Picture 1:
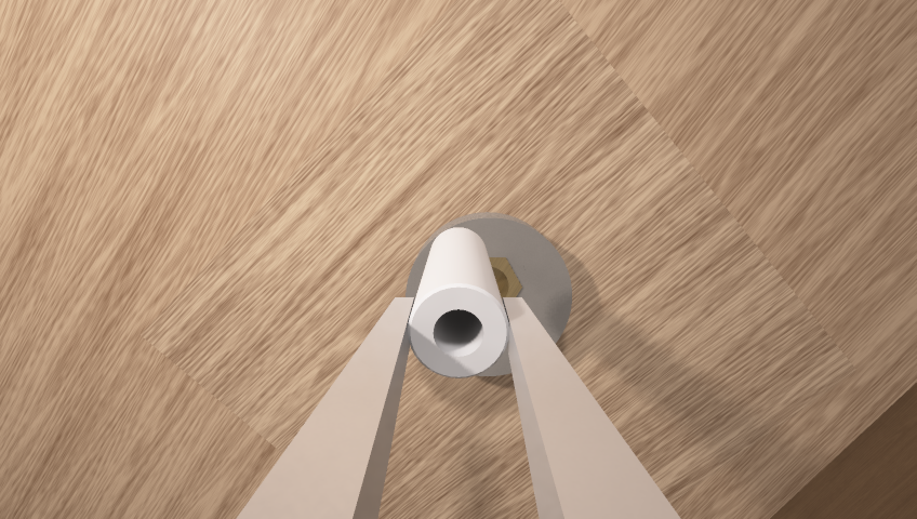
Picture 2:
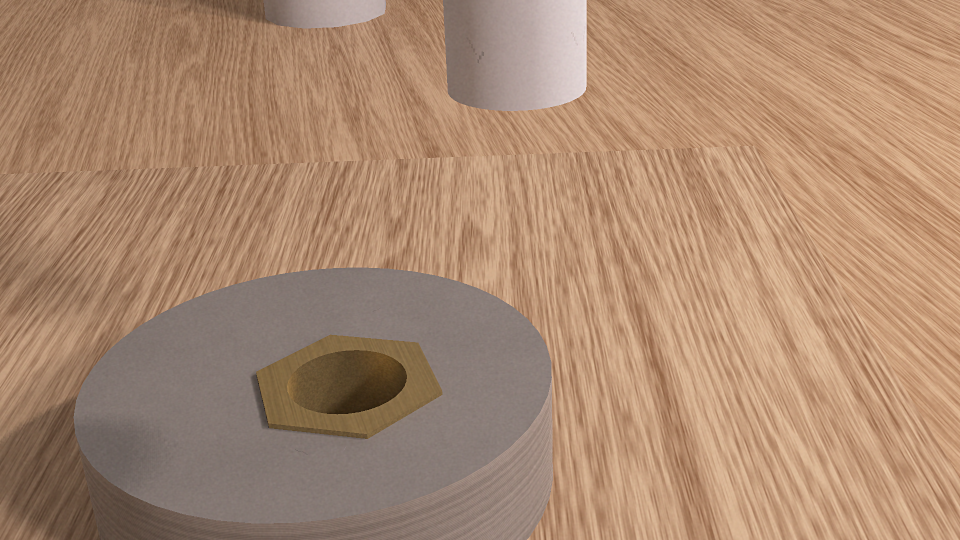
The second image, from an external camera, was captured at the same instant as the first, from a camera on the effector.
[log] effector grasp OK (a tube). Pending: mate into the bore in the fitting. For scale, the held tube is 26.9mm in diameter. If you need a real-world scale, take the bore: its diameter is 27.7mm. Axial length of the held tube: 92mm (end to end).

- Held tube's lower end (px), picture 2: (516, 88)
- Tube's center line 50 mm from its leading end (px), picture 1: (458, 286)
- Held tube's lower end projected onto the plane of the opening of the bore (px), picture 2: (524, 402)
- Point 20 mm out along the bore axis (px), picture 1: (489, 296)
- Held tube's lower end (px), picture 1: (458, 255)
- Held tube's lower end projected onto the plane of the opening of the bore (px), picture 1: (458, 230)
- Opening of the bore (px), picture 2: (347, 380)
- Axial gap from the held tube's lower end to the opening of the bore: 72.5 mm
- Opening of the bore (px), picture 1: (487, 286)
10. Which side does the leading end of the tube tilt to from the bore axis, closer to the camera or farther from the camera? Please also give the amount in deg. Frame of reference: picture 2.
0°
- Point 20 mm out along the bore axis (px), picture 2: (339, 304)
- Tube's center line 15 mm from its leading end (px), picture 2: (514, 11)
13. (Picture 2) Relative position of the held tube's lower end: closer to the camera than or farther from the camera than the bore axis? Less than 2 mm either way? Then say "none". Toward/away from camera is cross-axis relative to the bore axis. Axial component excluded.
Closer
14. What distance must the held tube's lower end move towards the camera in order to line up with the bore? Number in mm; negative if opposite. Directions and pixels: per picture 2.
-14.5
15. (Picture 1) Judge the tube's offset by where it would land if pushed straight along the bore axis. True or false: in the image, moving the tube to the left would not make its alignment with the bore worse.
False
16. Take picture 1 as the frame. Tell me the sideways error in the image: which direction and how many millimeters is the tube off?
Left, 19.3 mm
